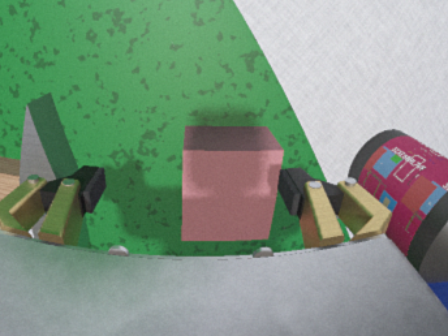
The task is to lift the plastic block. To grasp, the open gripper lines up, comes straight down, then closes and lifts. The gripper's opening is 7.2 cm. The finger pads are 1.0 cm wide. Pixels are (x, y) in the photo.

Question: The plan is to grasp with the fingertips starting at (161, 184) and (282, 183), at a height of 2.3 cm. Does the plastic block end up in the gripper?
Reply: Yes
